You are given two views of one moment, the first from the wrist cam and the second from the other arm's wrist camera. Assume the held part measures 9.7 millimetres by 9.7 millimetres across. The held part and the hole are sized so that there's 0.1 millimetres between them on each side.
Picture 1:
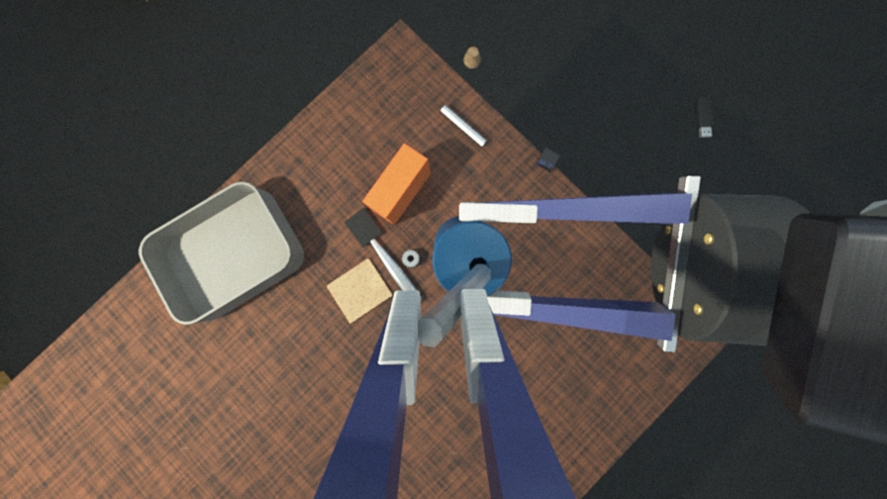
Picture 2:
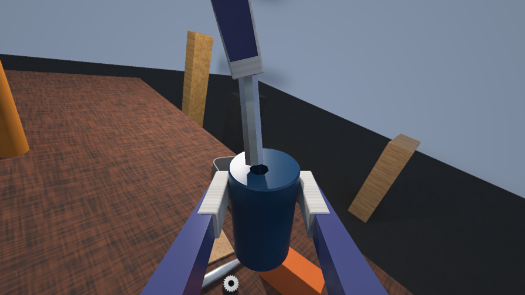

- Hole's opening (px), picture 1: (479, 266)
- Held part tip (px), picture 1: (481, 273)
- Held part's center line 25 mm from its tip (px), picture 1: (467, 289)
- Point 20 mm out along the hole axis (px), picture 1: (484, 275)
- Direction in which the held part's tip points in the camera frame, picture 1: [0.35, -0.21, 0.91]
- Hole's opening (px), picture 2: (259, 169)
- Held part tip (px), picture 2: (254, 163)
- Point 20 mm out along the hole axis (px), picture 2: (259, 137)
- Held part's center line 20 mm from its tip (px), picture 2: (251, 126)
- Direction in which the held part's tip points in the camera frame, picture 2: [0.07, 0.99, 0.15]
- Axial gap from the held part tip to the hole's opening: 4.4 mm
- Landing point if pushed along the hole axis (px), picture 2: (254, 169)
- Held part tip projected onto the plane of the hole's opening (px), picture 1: (480, 271)
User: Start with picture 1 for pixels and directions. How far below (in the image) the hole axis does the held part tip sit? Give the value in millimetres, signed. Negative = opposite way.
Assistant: +2.6
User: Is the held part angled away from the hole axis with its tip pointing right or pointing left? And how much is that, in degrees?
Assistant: 21.4 degrees right
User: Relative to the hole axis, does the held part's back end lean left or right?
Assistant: Left
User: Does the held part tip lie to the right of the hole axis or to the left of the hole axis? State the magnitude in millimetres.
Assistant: 0.7 mm right
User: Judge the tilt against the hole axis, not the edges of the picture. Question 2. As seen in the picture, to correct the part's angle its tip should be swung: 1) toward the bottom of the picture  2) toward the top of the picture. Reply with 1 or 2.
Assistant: 1
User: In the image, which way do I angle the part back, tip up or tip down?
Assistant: Tip down
